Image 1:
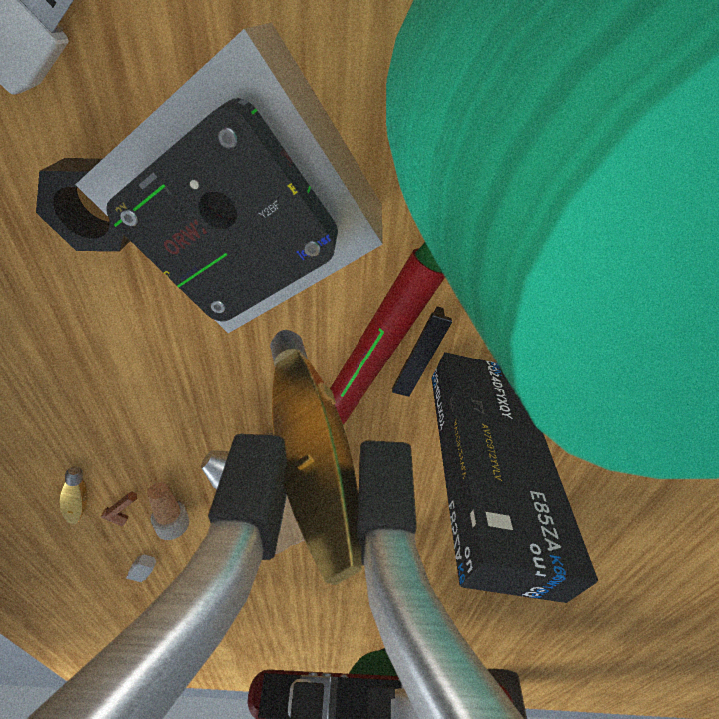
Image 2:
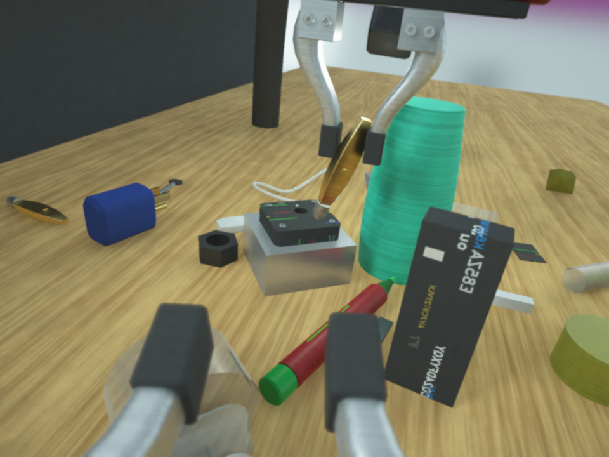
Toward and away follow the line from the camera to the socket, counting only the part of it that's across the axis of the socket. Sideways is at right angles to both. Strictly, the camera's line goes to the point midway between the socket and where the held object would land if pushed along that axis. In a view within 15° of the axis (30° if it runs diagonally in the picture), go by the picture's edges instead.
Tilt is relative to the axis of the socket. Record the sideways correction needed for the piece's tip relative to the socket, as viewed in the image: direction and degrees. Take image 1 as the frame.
Right, 16.2°
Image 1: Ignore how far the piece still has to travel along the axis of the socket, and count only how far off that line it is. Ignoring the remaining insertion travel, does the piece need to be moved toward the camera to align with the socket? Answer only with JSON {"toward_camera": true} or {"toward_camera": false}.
{"toward_camera": true}
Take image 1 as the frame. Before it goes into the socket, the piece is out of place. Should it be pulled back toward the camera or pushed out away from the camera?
Pulled back
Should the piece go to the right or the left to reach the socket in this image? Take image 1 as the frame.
The left
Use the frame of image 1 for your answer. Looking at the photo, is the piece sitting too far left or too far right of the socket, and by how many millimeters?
Too far right, 27.9 mm
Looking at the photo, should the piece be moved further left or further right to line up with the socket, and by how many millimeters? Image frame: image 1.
Further left, 27.9 mm
